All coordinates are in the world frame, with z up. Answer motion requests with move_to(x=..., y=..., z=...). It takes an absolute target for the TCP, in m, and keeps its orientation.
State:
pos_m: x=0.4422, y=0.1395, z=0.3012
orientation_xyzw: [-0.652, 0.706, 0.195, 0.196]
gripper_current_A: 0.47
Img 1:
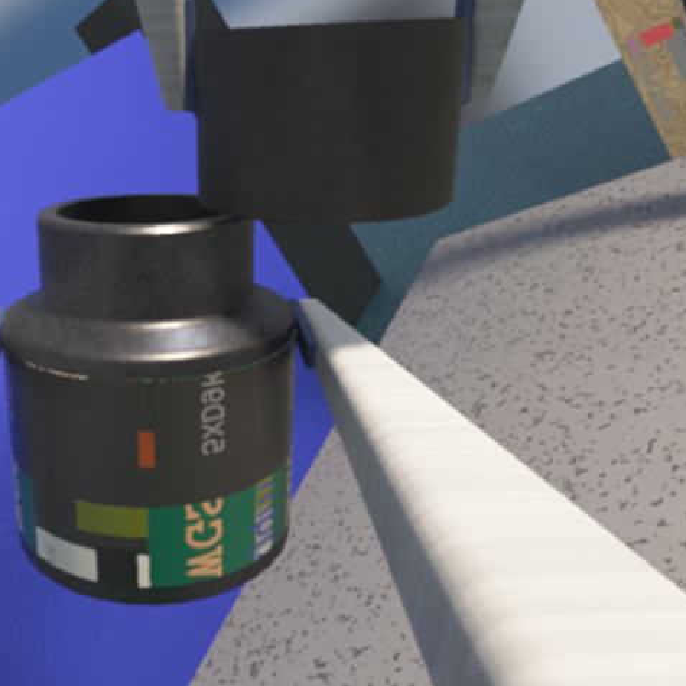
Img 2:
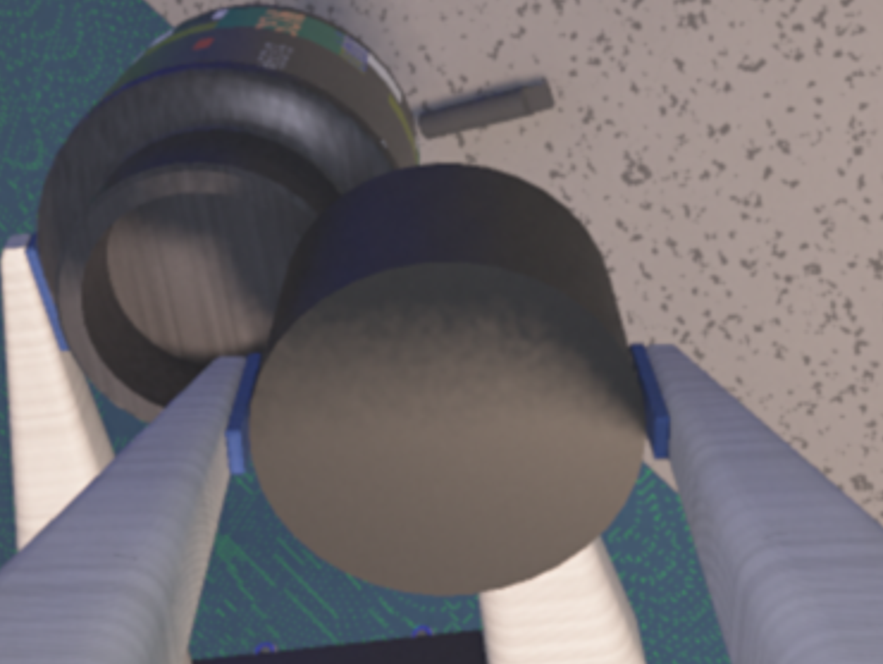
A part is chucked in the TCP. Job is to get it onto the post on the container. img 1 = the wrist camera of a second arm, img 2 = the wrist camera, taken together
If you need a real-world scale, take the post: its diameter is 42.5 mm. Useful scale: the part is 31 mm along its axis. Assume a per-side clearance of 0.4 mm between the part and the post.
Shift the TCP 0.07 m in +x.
move_to(x=0.5122, y=0.1395, z=0.3012)
